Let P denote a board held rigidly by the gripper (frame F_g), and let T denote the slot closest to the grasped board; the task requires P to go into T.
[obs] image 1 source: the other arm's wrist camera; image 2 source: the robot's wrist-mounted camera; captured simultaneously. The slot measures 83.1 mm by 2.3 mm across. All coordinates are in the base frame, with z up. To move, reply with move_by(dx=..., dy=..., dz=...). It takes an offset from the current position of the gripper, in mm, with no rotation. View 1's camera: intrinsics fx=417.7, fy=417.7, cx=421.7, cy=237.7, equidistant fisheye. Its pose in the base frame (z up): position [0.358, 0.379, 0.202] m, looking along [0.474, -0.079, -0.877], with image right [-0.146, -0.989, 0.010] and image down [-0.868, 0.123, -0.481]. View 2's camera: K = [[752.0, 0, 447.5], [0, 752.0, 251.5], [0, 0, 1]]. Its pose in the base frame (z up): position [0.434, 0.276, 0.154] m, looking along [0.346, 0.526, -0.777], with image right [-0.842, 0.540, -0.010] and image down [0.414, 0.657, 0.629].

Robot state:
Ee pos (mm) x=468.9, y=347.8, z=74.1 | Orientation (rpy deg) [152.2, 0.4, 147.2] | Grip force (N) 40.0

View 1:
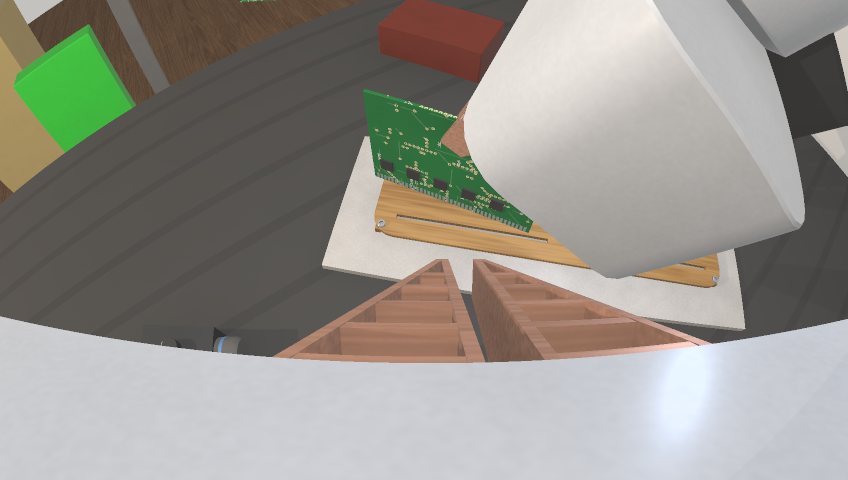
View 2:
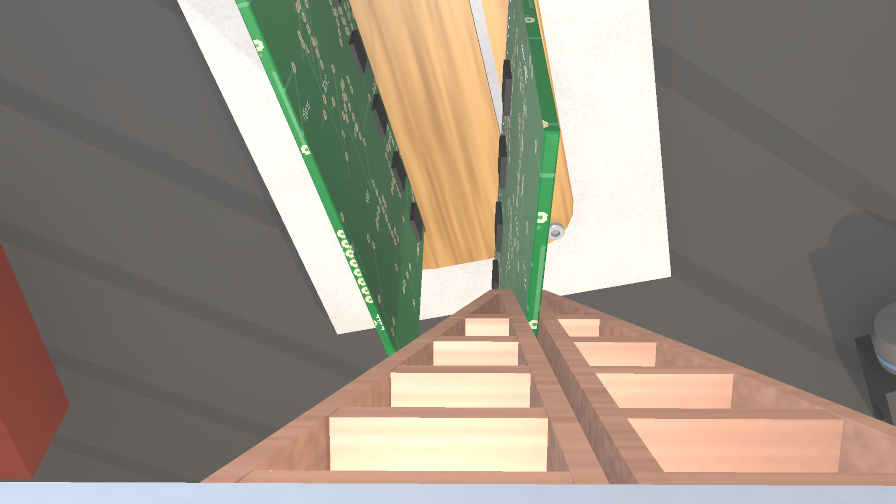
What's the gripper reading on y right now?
347.8 mm
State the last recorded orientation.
[152.2, 0.4, 147.2]
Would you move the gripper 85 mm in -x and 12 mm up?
move_by(dx=-85.0, dy=0.0, dz=12.0)
